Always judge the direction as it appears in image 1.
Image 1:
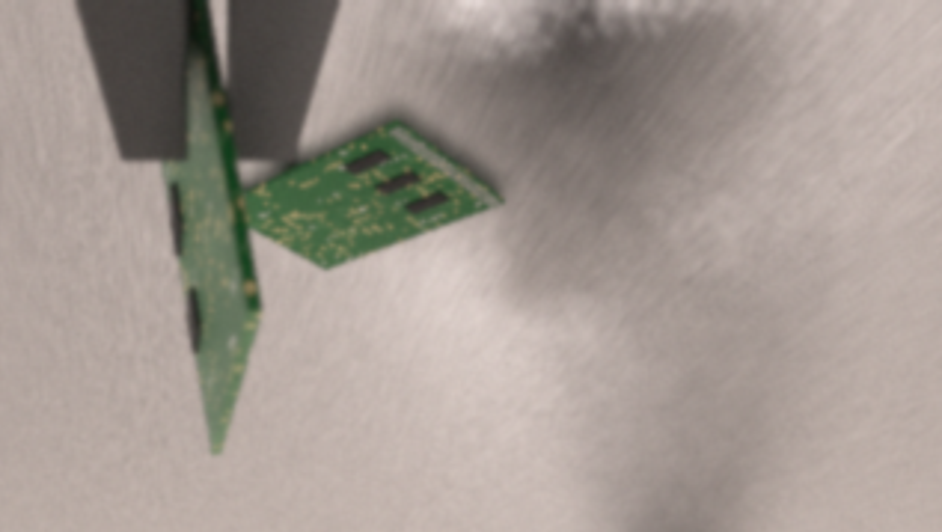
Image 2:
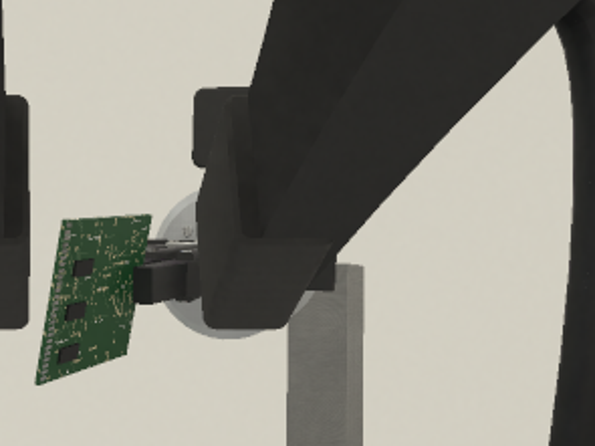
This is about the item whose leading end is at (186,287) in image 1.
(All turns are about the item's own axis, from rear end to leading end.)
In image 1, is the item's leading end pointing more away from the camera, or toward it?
Away

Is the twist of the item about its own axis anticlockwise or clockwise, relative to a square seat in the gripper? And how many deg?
10° anticlockwise
